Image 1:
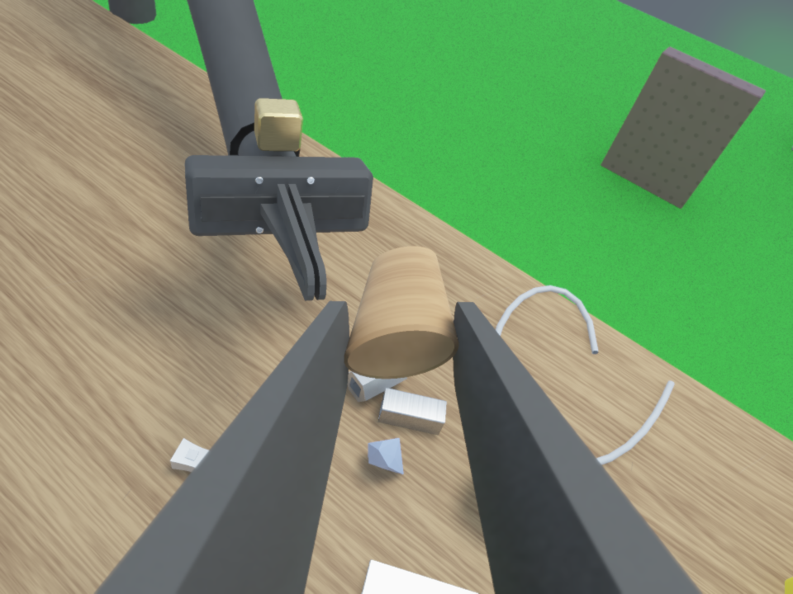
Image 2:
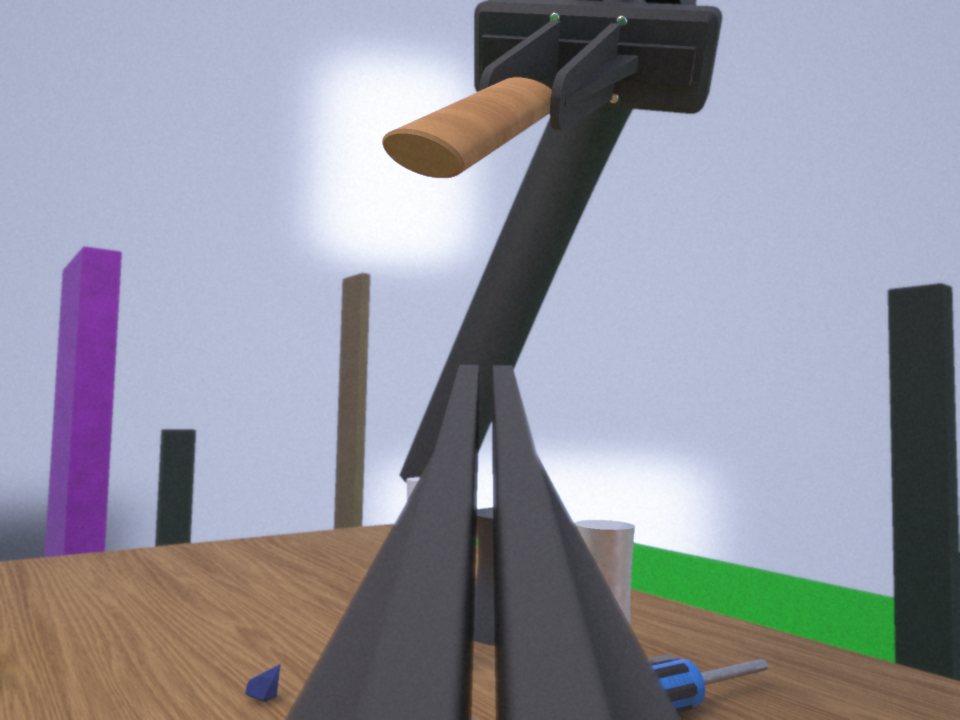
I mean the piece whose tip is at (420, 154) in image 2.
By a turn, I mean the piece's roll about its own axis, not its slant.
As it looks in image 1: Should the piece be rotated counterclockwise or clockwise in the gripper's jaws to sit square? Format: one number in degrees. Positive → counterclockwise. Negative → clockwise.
-11
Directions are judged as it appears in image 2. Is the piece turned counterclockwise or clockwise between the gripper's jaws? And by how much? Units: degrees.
clockwise, 11 deg
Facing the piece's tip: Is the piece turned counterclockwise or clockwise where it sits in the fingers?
clockwise
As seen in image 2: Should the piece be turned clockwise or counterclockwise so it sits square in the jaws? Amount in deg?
counterclockwise, 11 deg
